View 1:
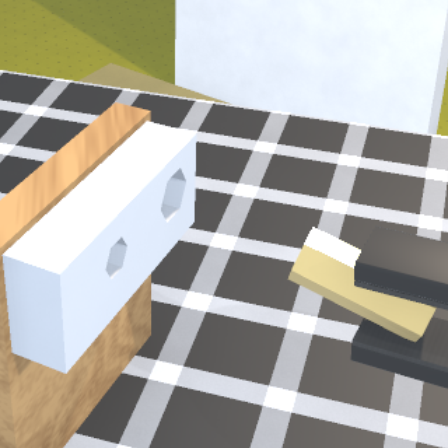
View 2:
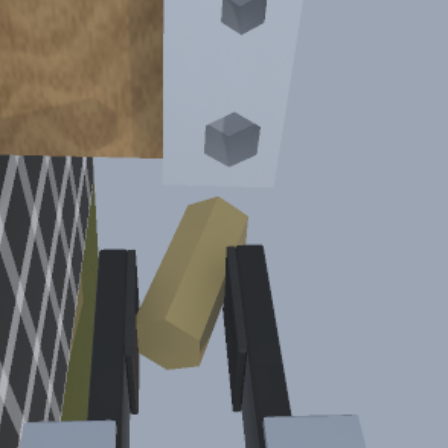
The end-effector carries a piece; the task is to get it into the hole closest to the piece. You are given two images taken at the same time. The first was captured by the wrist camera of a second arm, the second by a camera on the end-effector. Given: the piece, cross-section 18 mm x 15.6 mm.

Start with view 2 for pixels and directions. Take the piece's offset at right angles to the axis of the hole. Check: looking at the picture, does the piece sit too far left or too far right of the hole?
Too far left
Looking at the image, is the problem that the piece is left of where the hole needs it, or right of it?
It's left of it.
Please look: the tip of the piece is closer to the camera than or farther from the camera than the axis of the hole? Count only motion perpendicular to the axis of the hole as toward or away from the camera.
Closer
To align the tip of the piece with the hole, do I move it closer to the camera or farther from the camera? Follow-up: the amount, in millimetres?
Farther, 4.8 mm
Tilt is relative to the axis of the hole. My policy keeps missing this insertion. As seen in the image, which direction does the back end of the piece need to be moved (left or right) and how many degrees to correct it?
Right, 15.8 degrees
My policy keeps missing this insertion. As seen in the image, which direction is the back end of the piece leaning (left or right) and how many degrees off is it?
Left, 15.8 degrees
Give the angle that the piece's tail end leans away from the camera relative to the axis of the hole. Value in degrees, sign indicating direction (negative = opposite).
+2.1
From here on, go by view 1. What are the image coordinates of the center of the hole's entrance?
(173, 195)
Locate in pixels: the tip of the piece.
(300, 252)
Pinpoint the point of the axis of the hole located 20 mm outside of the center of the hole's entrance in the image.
(230, 211)
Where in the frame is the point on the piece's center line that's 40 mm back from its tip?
(422, 314)
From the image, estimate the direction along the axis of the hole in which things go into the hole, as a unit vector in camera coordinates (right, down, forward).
[-0.88, -0.23, 0.41]
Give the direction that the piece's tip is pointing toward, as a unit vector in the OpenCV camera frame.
[-0.88, -0.43, 0.21]
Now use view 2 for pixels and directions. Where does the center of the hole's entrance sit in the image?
(231, 140)
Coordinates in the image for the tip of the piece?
(217, 224)
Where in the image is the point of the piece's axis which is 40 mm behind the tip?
(168, 340)
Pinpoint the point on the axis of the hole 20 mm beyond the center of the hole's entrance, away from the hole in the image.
(232, 179)
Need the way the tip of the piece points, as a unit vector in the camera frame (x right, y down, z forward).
[0.33, -0.77, 0.54]
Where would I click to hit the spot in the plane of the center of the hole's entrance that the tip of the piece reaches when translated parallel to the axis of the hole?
(217, 126)
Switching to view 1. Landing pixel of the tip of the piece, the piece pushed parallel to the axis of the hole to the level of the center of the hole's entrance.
(167, 213)
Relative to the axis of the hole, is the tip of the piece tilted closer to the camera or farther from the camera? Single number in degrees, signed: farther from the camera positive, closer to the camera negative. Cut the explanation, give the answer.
-12.2
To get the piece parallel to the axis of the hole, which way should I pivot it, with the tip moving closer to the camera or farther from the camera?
Farther
